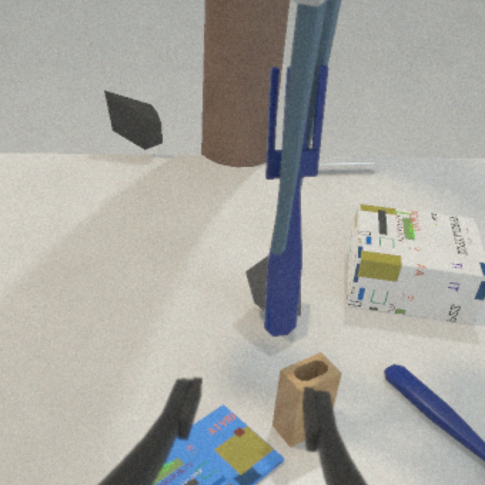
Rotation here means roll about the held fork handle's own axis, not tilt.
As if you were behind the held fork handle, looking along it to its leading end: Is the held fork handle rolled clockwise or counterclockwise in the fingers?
Counterclockwise
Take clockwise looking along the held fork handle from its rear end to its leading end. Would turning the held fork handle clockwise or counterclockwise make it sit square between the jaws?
Clockwise
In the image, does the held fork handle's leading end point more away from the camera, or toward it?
Away
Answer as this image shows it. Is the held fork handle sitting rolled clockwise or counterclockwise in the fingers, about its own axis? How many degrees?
29° counterclockwise
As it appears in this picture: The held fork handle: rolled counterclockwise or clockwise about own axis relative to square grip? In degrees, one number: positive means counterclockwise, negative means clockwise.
29
